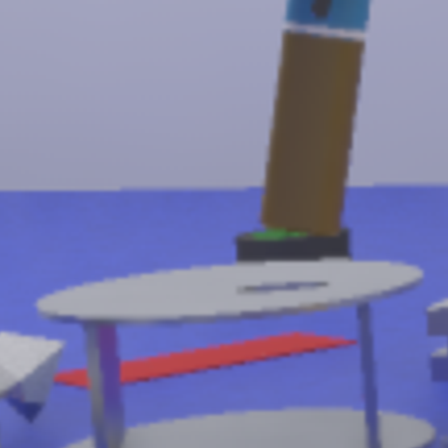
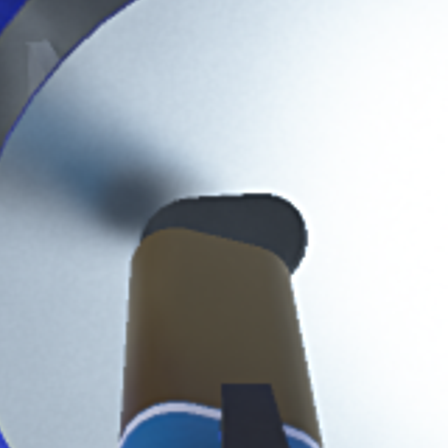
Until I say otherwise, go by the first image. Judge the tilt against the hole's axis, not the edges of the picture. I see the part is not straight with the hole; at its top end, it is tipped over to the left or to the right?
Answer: It is tipped to the right.
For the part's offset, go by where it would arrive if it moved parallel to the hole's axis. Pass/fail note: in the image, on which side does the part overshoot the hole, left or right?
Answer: Right
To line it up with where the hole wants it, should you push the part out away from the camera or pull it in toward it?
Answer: Push out
